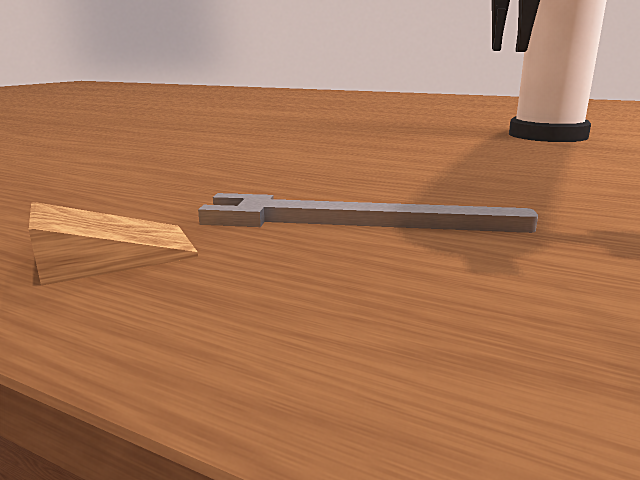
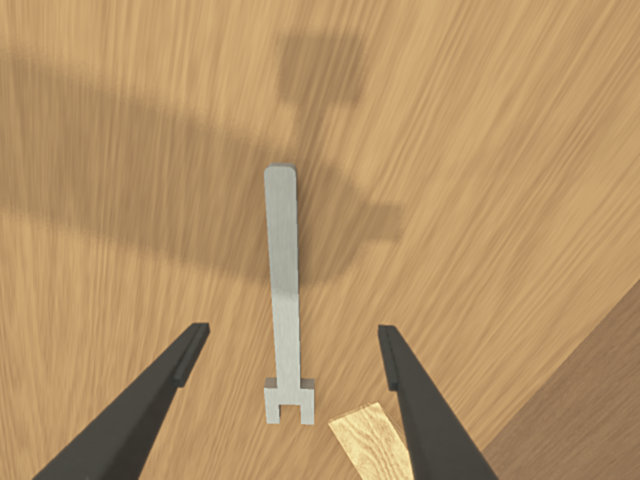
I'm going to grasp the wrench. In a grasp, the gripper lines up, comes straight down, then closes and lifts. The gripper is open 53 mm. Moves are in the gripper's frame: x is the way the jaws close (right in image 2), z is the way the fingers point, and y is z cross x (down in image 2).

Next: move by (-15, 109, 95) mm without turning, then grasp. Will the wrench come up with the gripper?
Yes

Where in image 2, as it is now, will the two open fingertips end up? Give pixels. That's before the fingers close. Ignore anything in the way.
(253, 358) and (326, 359)

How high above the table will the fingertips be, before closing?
6 mm
